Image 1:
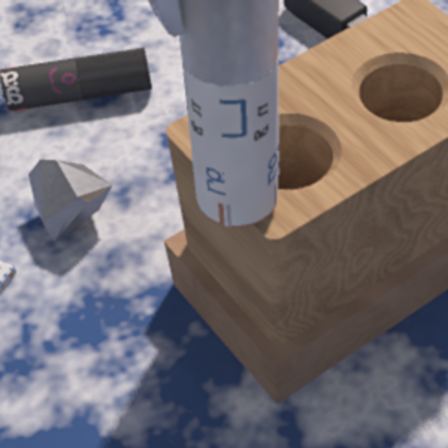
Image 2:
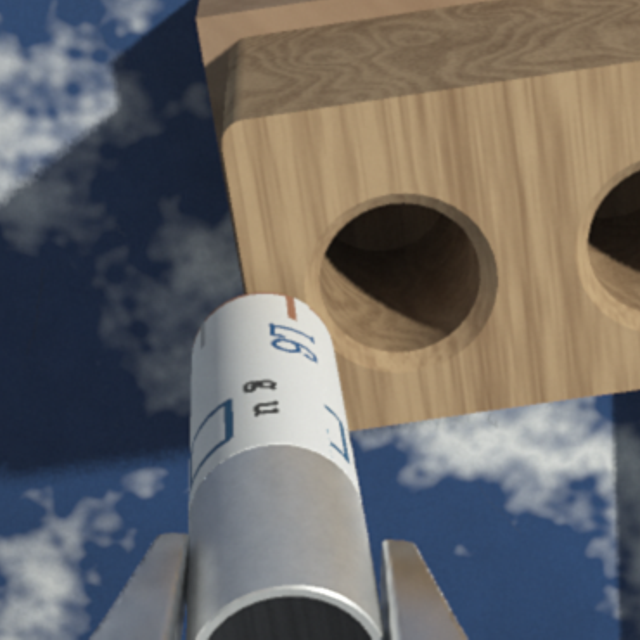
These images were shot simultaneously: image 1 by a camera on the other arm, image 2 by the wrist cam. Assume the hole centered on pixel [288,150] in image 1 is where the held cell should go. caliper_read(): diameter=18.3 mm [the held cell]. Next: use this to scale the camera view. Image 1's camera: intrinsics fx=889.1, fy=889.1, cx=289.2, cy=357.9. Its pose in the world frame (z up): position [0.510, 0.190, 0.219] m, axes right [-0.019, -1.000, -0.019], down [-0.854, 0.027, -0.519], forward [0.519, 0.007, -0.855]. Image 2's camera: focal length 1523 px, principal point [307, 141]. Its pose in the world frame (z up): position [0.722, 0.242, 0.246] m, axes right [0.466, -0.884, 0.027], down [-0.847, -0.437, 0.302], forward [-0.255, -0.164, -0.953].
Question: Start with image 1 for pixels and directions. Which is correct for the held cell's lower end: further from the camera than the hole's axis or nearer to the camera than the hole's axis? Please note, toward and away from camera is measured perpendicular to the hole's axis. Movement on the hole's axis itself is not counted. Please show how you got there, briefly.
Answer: Image 1: tip at [237, 197], hole at [288, 150]
Image 2: tip at [262, 355], hole at [401, 284]
Let g be the gap along the axis, d the offset away from image 1's camera, and s the offset to the right in image 1
s ≈ -12.5 mm
In image 1 it looks -9.8 mm out along the axis: 0.7 g + 0.71 d + 0.03 s = -9.8
In image 2 it looks 5.2 mm out along the axis: 0.4 g - 0.73 d + 0.56 s = 5.2
Solving: g = 2.2 mm, d = -15.5 mm
=> nearer
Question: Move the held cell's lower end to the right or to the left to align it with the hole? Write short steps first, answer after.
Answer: Tip at [237, 197], hole at [288, 150]
Gap along the axis ≈ 2.4 mm
Pushed straight in, it lands at [238, 204]
Its miss has a component of 53.9 px to the left
Scale that way ≈ 4.3 px/mm
Offset = 53.9 / 4.3 = 12.5 mm
=> right
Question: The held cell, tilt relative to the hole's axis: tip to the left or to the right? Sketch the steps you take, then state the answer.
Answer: Tip at [237, 197]
30 mm back along its center line: [232, 92]
If it were straight, that would be at [226, 94]
The difference has a component of 5.3 px to the right
At about 5.08 px/mm, that's 5.3 / 5.08 = 1.0 mm
Its back end leans asin(1.0 / 30) = 2° that way, so its tip points to the left
=> left
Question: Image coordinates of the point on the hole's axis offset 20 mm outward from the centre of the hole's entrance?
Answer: [286, 84]
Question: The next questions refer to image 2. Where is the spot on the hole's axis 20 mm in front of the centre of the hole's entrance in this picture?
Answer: [415, 351]
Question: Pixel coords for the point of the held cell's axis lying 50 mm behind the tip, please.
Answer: [280, 579]
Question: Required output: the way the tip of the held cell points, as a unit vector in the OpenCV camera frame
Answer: [-0.06, -0.30, 0.95]
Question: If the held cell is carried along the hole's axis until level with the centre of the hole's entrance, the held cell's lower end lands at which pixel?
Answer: [262, 347]
